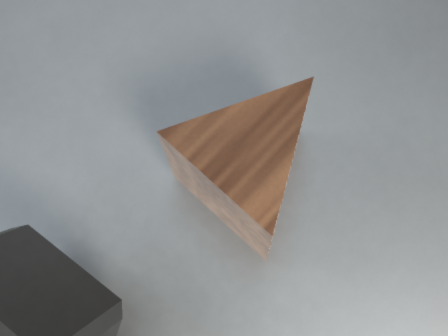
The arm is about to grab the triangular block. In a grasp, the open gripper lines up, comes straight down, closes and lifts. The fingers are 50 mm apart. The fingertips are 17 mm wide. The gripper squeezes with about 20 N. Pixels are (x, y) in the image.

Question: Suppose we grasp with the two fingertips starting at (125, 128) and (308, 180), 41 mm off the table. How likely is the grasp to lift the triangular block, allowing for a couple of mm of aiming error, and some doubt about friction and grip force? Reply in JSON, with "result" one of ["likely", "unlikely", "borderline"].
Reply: {"result": "borderline"}
